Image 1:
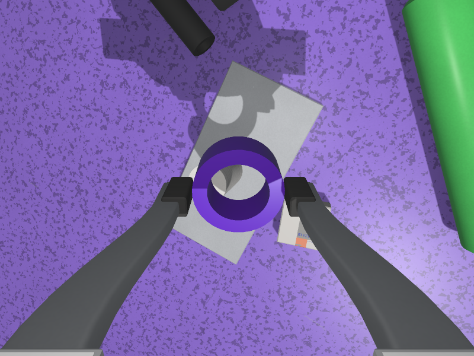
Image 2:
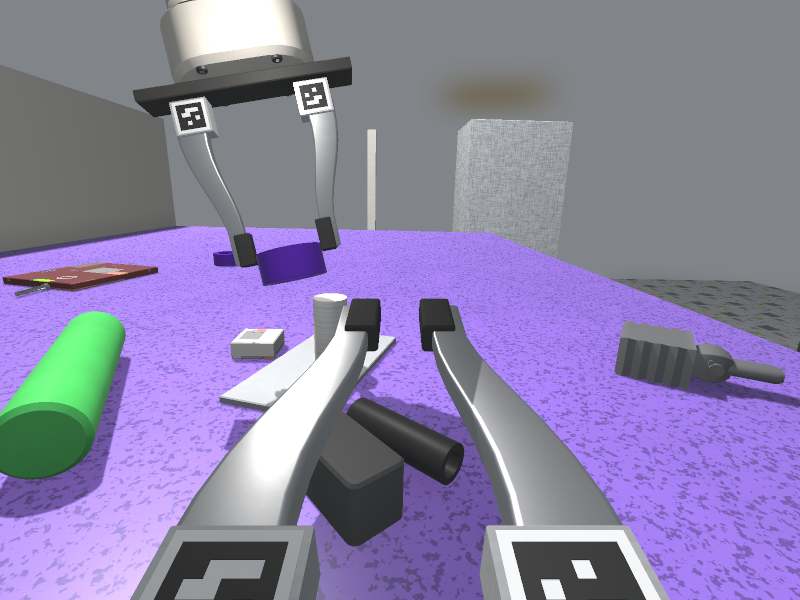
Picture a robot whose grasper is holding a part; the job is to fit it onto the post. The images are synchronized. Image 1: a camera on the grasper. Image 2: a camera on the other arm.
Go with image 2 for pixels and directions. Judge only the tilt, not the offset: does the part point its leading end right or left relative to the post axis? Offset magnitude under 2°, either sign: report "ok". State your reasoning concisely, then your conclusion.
Leading end at (295, 279)
10 mm back along its center line: (291, 260)
If it were straight, that would be at (294, 260)
The difference has a component of 3.8 px left
At about 2.01 px/mm, that's 3.8 / 2.01 = 1.9 mm
Its rear end leans asin(1.9 / 10) = 11° that way, so its leading end points right
Answer: right

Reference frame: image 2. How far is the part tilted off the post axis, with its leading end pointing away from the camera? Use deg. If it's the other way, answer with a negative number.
-14

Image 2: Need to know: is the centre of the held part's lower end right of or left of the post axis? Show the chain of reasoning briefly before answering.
Leading end at (295, 279), post at (329, 297)
Gap along the axis ≈ 11.9 mm
Pushed straight on, it lands at (296, 301)
Its miss has a component of 33.3 px left
Scale that way ≈ 1.9 px/mm
Offset = 33.3 / 1.9 = 17.5 mm
Answer: left

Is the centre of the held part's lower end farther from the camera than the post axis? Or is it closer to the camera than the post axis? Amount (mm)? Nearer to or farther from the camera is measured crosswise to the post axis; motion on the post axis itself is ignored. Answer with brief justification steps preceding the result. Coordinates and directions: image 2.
Image 2: leading end at (295, 279), post at (329, 297)
Image 1: leading end at (238, 175), post at (206, 184)
Let g be the gap along the axis, d the offset away from image 2's camera, and s the offset to the right in image 2
s ≈ -17.6 mm
In image 2 it looks 9.8 mm out along the axis: 0.97 g + 0.25 d + 0.01 s = 9.8
In image 1 it looks 4.4 mm across the axis (down is positive): 0.84 d - 0.55 s = 4.4
Solving: g = 11.9 mm, d = -6.3 mm
Answer: 6.3 mm closer
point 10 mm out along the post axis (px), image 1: (199, 189)
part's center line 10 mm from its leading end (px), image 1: (238, 186)
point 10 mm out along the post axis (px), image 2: (329, 279)
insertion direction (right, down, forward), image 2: [-0.02, 0.97, 0.26]
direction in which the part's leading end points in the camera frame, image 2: [0.22, 0.97, 0.06]
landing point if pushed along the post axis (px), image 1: (244, 170)

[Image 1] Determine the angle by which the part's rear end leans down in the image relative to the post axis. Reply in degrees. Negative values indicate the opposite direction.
13

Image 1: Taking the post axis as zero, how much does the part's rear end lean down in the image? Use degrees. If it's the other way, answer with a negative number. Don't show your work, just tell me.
13

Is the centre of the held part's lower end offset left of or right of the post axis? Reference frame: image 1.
right

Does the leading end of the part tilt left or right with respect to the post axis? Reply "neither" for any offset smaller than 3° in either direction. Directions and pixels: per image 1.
left
